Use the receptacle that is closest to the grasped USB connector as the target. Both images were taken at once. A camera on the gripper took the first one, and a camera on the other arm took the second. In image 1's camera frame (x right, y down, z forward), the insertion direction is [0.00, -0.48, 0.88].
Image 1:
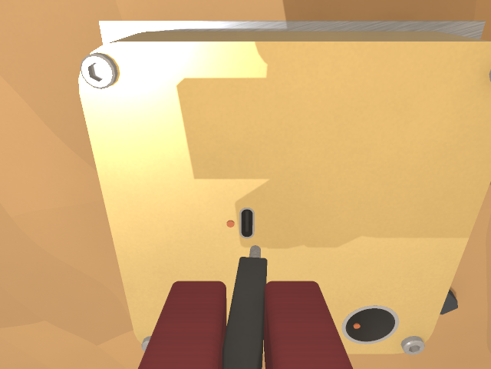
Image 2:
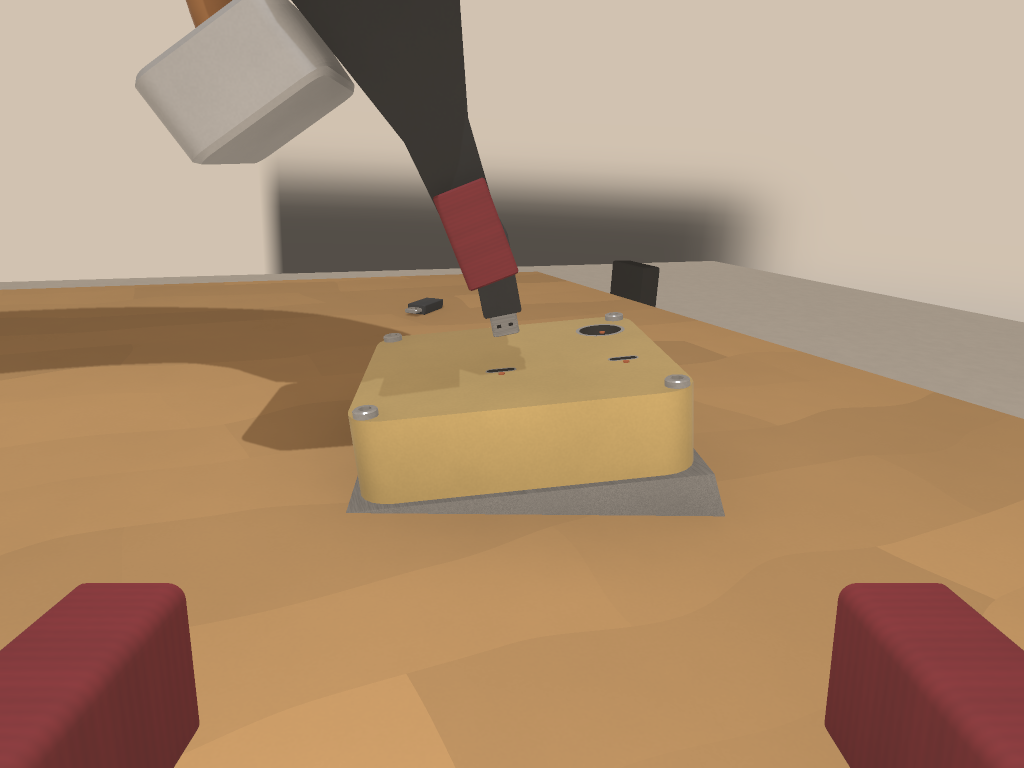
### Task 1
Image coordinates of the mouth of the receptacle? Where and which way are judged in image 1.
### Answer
(246, 223)
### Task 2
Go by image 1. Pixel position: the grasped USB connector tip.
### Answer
(255, 259)
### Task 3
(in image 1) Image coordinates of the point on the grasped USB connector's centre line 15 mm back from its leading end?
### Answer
(250, 304)
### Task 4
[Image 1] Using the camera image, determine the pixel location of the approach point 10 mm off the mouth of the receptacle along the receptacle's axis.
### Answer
(247, 248)
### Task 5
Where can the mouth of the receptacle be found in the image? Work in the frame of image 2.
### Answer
(500, 370)
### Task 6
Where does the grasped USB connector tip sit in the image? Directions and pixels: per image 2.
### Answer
(506, 334)
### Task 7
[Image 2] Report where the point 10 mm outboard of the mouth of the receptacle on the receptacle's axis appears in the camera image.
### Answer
(498, 339)
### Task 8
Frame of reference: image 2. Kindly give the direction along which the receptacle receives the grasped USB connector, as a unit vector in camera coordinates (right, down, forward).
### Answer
[0.08, 0.95, 0.31]
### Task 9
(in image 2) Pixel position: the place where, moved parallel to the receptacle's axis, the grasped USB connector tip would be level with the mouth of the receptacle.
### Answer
(509, 367)
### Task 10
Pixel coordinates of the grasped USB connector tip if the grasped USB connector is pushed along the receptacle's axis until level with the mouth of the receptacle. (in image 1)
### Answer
(254, 232)
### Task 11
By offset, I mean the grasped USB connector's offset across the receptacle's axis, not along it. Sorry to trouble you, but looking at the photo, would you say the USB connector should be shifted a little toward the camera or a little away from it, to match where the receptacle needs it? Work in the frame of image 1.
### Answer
toward
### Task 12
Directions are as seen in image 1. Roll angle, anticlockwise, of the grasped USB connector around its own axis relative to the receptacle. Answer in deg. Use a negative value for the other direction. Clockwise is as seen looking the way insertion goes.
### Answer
0
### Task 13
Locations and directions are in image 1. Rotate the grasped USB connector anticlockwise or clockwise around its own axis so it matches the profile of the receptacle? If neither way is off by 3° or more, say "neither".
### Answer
neither
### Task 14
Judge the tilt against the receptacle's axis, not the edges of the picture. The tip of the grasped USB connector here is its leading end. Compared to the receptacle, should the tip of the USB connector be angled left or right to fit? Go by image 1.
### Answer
Left.
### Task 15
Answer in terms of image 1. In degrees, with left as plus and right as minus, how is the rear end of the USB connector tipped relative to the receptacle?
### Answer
+5°
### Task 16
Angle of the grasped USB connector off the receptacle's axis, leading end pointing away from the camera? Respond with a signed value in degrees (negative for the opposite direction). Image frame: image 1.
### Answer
6
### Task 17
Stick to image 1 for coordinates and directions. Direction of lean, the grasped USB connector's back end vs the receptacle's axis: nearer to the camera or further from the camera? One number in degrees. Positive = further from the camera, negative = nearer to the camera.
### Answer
-6
